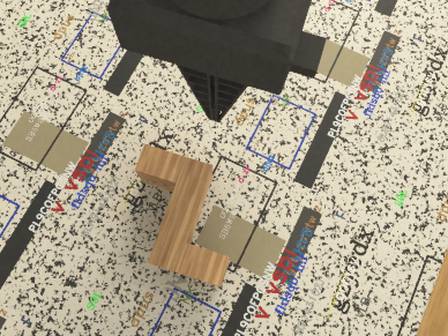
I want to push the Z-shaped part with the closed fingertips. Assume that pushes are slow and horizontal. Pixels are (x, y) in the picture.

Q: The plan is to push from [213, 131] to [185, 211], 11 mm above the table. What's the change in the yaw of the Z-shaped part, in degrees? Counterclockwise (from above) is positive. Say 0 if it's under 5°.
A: 0
